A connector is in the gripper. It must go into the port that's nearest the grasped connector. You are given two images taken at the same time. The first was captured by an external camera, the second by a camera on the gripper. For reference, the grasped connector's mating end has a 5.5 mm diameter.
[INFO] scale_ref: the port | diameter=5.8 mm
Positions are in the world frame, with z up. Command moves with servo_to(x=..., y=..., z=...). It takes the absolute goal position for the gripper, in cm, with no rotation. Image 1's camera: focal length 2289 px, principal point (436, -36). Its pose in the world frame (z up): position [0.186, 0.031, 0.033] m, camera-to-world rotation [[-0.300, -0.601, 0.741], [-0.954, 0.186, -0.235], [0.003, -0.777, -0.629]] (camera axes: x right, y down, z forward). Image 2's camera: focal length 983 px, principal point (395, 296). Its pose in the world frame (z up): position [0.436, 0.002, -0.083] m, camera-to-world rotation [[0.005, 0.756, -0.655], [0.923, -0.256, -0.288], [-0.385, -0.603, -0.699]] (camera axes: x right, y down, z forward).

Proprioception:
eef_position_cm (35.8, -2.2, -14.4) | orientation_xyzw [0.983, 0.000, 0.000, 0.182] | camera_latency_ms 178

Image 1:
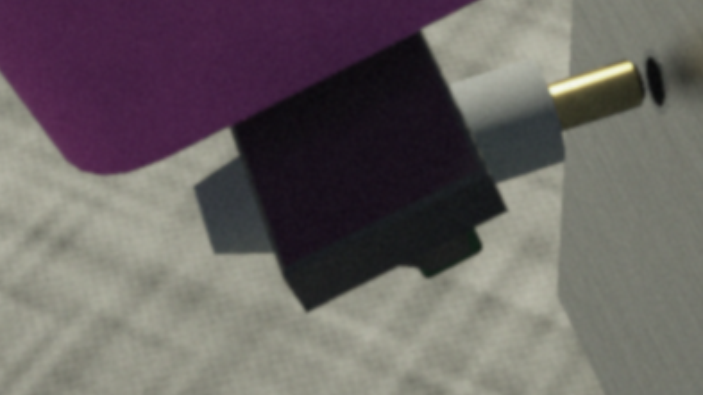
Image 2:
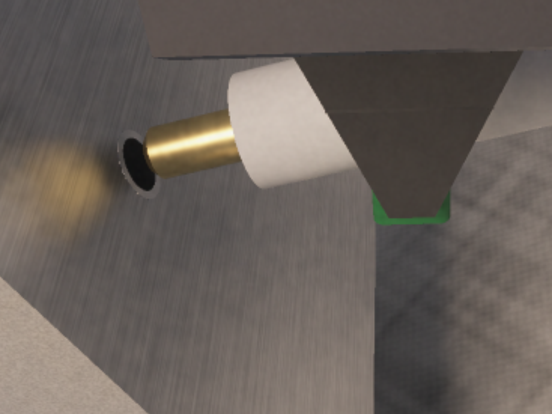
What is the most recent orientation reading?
[0.983, 0.000, 0.000, 0.182]

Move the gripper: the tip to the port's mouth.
servo_to(x=35.8, y=-2.4, z=-14.5)

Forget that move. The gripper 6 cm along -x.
servo_to(x=29.8, y=-2.2, z=-14.4)
